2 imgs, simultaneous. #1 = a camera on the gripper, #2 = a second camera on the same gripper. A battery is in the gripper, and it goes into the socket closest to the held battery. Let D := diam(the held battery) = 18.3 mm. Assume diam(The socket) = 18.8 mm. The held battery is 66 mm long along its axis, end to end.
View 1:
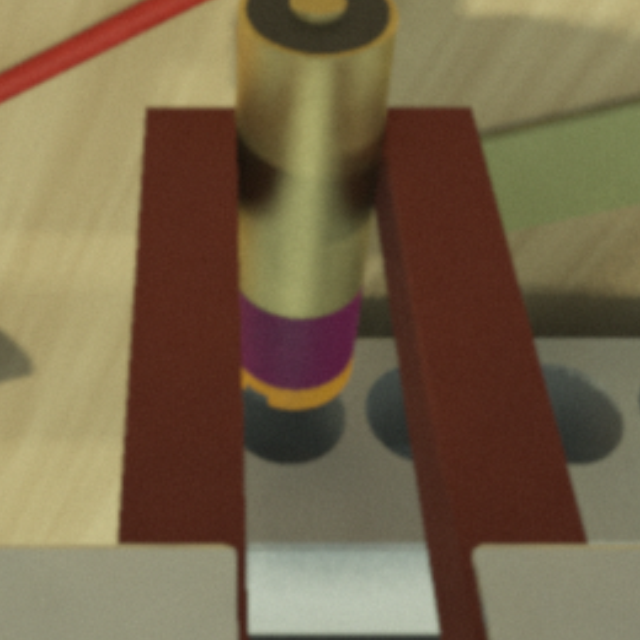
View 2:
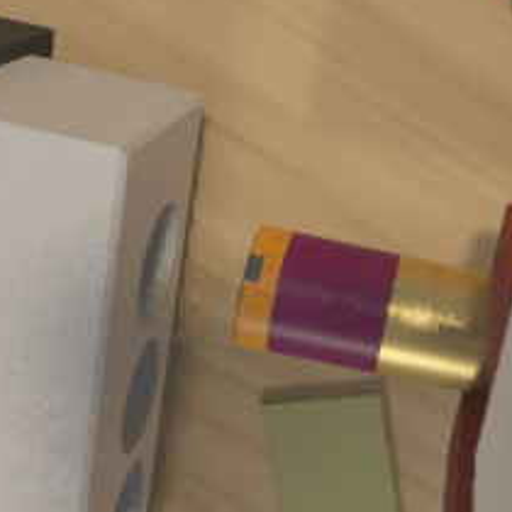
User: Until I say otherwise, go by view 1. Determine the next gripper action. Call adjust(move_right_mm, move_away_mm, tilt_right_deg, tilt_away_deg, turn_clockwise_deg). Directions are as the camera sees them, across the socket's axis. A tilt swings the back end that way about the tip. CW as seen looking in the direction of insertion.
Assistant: adjust(0.0, -0.1, 0, 0, 0)
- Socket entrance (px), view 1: (286, 412)
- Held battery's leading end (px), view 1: (291, 359)
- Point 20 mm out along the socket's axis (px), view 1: (292, 333)
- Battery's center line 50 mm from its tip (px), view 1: (310, 108)
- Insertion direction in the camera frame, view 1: [0.00, 0.75, 0.66]
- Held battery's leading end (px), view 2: (249, 284)
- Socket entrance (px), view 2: (158, 264)
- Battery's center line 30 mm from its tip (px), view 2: (447, 326)
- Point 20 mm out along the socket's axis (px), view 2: (292, 293)
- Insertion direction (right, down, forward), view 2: [-0.98, -0.21, -0.07]
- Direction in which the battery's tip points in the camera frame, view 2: [-0.97, -0.21, -0.07]
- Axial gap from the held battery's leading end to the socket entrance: 13.6 mm
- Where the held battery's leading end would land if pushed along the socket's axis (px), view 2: (158, 264)
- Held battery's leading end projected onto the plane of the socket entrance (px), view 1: (287, 411)
